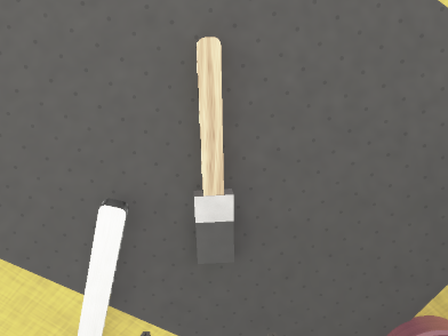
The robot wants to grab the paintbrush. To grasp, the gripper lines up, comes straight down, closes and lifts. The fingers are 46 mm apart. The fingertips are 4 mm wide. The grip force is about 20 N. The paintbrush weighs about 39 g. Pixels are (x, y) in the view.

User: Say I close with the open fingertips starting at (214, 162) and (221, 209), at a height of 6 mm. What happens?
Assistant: A finger hits the paintbrush on the way in.
